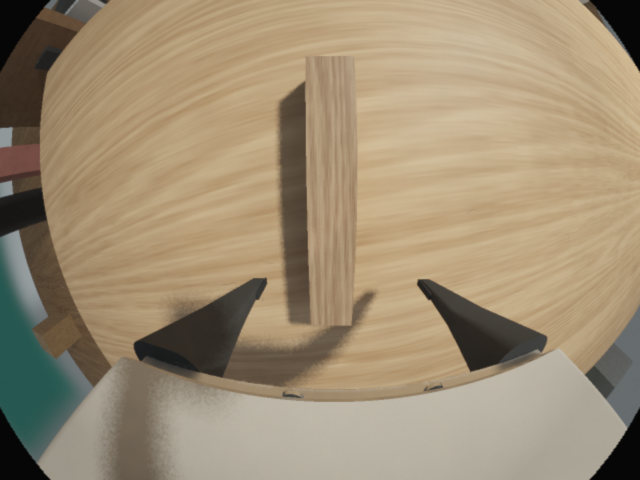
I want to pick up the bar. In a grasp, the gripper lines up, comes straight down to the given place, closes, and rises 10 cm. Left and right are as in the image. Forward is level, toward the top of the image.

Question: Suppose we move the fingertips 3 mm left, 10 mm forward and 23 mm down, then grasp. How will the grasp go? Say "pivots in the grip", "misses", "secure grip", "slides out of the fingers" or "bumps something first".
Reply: secure grip

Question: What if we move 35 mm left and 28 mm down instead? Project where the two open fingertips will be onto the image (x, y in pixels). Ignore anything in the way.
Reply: (230, 260) and (353, 264)

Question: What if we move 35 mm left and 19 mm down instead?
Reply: (224, 265) and (354, 269)

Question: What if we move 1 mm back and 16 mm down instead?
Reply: (273, 271) and (408, 272)

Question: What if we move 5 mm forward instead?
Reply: (266, 272) and (418, 274)
